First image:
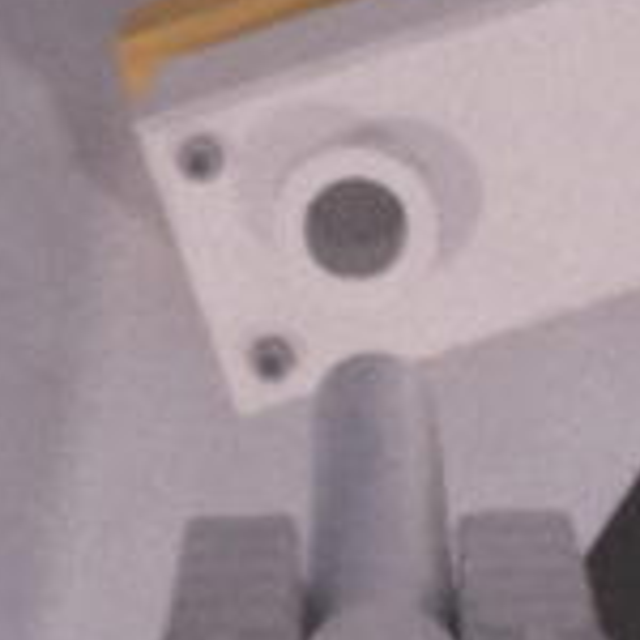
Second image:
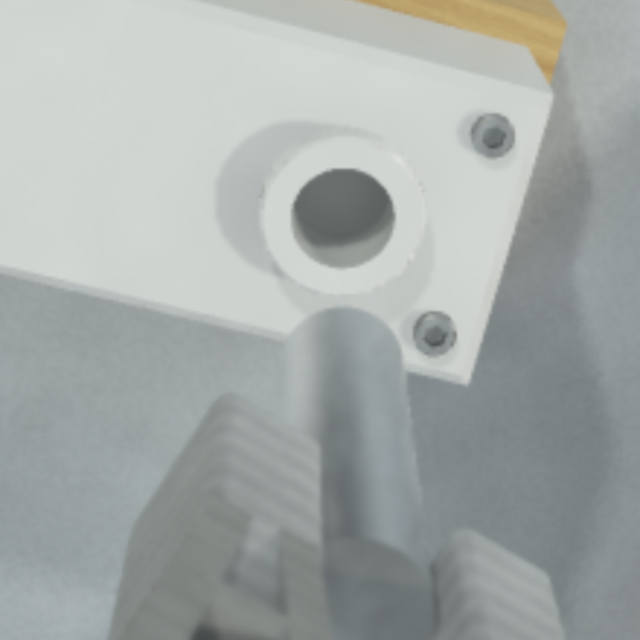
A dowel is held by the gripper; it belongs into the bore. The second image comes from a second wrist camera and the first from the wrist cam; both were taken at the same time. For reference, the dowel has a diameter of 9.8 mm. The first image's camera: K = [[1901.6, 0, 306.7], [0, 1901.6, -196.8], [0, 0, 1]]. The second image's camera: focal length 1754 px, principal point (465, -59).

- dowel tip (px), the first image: (374, 411)
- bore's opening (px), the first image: (355, 228)
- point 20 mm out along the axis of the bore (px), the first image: (356, 301)
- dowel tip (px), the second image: (341, 366)
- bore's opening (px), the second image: (342, 218)
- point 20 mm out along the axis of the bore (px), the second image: (346, 284)
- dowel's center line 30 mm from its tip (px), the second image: (348, 552)
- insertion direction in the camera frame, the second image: [-0.09, -0.15, 0.99]
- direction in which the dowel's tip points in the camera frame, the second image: [-0.09, -0.15, 0.99]
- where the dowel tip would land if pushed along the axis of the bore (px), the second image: (335, 207)
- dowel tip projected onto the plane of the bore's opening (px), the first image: (369, 234)
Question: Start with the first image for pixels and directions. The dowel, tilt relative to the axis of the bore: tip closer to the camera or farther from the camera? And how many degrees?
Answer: 0°
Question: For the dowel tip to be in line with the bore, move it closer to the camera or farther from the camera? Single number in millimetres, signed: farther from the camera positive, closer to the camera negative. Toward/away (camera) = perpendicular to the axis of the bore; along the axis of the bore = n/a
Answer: -0.6
